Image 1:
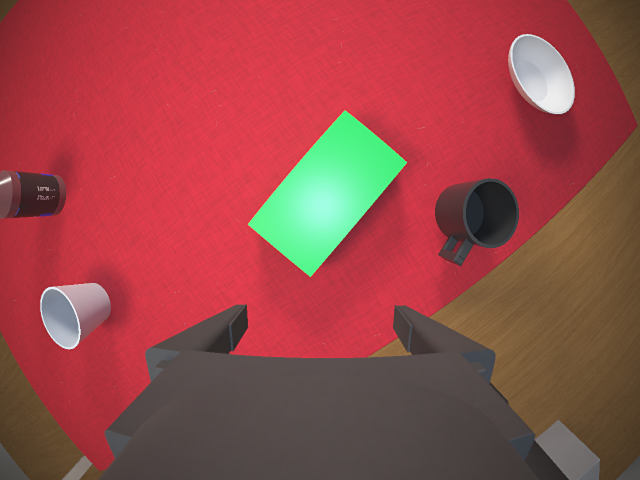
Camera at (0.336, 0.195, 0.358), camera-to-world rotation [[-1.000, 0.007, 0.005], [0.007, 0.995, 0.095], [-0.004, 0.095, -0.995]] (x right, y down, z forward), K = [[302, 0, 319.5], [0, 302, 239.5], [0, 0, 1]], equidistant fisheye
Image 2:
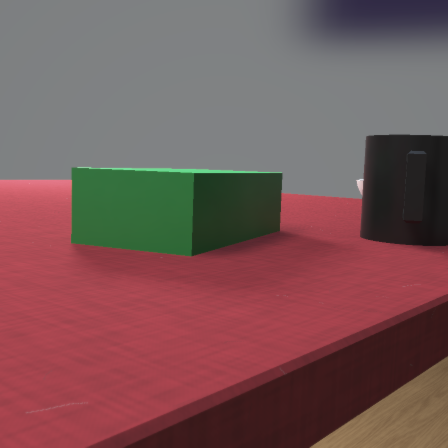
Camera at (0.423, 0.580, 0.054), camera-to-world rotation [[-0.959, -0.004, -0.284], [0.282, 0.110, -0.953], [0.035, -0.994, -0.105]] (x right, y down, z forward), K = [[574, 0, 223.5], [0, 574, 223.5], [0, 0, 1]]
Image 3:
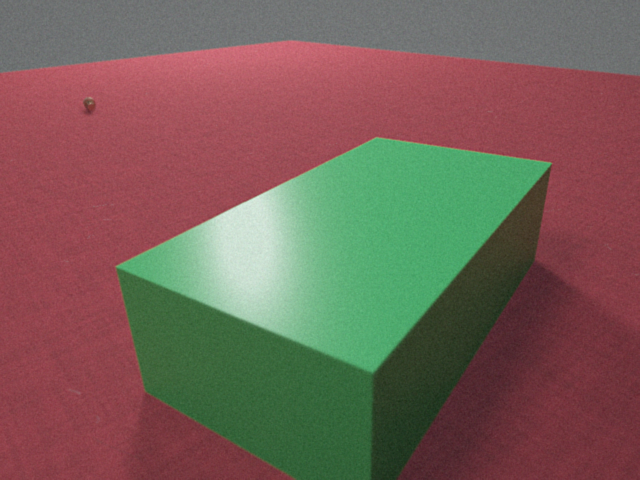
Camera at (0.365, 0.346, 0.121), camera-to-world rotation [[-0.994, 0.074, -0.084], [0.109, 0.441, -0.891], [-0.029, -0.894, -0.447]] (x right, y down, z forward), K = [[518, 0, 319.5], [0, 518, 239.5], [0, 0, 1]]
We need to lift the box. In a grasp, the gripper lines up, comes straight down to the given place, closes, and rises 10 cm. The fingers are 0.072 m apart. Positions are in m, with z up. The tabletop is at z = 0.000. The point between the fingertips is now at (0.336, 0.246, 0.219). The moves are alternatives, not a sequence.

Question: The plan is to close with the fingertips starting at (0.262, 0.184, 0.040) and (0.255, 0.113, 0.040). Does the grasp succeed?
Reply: No

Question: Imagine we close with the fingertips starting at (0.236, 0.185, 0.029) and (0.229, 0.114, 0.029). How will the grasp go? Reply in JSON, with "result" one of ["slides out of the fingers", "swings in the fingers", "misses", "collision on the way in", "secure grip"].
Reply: {"result": "misses"}

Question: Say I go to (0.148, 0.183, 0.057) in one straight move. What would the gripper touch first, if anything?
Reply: The mug
